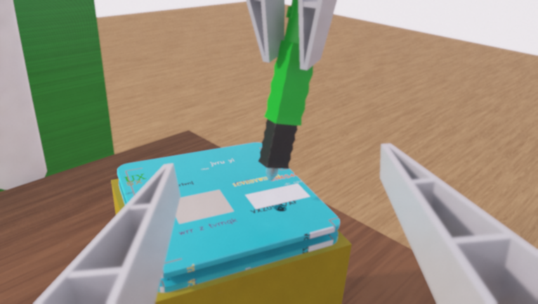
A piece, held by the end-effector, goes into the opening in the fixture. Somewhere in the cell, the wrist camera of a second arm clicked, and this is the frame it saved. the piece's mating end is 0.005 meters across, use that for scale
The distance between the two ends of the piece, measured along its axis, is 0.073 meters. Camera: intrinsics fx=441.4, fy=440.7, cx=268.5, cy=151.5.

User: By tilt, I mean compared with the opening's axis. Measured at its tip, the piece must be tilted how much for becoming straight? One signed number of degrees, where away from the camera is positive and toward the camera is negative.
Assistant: +13°
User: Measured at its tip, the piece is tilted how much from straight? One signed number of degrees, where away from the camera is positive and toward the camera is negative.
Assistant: -13°
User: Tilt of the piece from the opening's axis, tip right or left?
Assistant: left
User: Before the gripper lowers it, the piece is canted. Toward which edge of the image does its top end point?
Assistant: Right
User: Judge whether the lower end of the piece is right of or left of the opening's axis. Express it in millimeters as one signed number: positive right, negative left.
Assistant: -5.3
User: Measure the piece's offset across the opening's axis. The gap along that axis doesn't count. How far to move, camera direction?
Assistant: 3.9 mm toward the camera.
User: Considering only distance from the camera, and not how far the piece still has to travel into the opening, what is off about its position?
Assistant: It is too far from the camera
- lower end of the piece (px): (270, 179)
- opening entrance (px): (280, 207)
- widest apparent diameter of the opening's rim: 13 px
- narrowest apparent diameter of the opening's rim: 8 px
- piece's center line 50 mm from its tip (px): (295, 61)
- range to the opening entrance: 18.9 cm
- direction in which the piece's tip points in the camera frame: [-0.20, 0.95, 0.25]
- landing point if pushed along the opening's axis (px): (269, 201)
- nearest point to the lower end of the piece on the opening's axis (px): (282, 185)
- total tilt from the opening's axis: 15 deg
